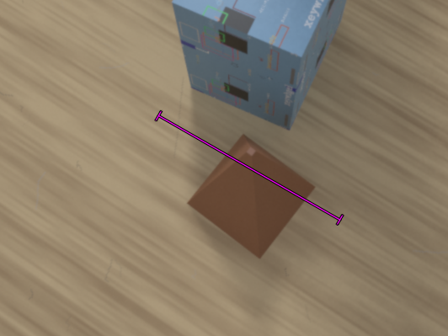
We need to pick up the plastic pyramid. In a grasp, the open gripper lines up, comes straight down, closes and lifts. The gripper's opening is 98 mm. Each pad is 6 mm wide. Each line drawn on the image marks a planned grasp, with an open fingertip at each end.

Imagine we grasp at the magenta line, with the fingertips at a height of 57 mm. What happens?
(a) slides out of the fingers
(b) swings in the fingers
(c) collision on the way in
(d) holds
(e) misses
d
